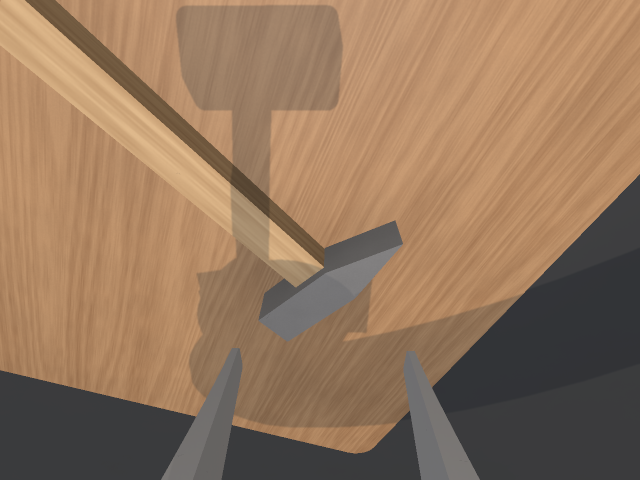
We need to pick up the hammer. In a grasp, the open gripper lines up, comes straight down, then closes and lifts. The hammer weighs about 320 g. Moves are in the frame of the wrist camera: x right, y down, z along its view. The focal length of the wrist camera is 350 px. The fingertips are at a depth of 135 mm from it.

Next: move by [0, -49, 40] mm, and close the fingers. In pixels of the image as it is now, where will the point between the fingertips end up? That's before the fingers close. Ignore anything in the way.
[322, 231]

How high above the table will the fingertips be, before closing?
12 mm

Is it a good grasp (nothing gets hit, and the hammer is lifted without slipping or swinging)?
No

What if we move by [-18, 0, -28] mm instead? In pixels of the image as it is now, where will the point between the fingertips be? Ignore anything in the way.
[265, 388]

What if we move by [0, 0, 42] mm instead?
[322, 329]
